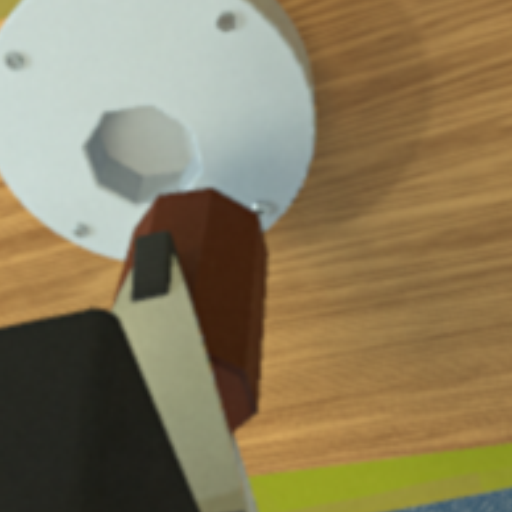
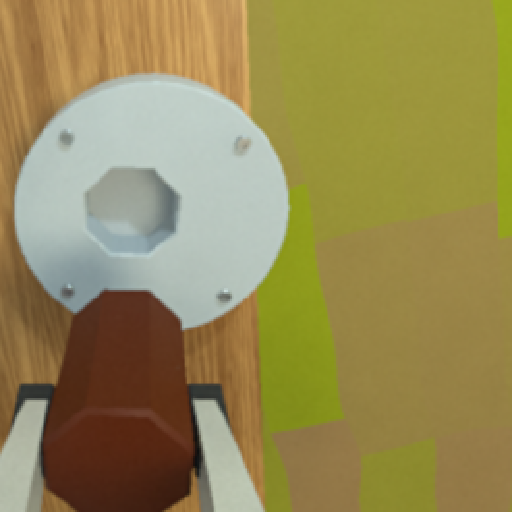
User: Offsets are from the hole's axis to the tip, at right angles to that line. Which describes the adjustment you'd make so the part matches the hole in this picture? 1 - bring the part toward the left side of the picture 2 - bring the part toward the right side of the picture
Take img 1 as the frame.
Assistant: 1
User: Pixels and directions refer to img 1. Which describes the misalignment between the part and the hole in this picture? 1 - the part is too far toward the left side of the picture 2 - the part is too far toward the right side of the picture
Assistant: 2
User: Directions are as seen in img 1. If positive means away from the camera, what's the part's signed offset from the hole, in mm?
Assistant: -8.9 mm
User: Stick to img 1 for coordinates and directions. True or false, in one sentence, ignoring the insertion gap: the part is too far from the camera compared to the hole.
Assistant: False, it is not too far from the camera.
